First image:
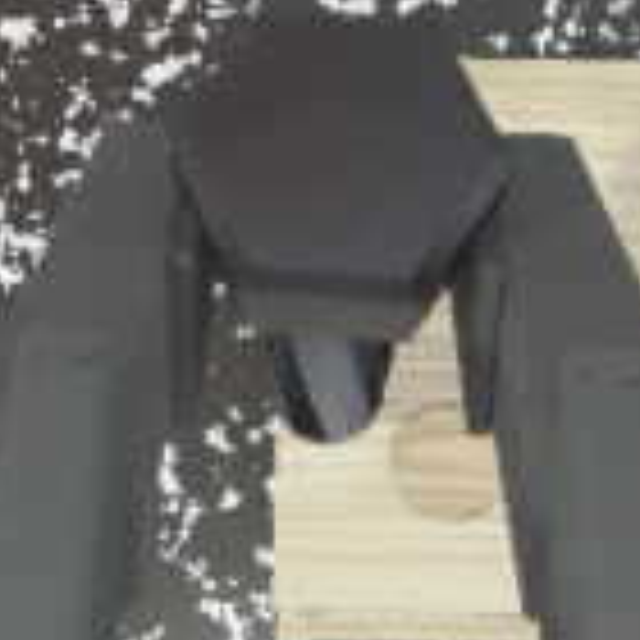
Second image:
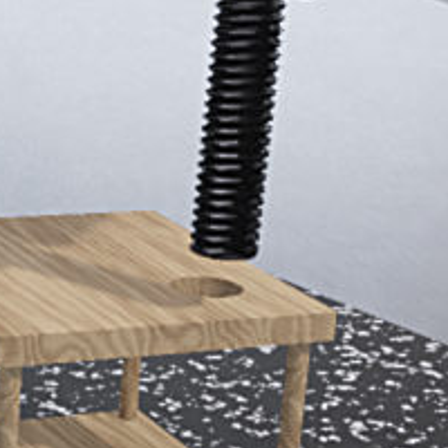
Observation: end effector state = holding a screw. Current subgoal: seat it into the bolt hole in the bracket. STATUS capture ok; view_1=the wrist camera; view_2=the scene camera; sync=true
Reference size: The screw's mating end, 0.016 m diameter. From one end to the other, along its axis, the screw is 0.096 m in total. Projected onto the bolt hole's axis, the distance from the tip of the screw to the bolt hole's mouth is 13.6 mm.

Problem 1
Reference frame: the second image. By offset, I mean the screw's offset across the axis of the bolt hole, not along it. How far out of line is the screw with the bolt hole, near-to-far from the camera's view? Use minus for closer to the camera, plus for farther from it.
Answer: -18.8 mm

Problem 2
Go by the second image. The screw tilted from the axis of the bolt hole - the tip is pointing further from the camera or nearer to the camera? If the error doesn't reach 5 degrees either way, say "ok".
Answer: ok
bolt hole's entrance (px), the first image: x=449, y=461
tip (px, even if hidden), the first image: x=326, y=388
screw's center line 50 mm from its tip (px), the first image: x=331, y=291
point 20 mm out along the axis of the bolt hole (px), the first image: x=462, y=433
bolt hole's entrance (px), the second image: x=207, y=286
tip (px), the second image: x=223, y=252
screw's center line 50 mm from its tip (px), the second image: x=248, y=28
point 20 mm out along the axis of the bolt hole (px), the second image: x=214, y=203
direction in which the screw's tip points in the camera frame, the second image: [-0.09, 0.95, 0.29]
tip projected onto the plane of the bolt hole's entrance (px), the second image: x=217, y=310
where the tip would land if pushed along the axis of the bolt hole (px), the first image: x=325, y=410

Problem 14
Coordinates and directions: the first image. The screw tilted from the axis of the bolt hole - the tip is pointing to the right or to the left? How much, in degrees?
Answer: 0 degrees
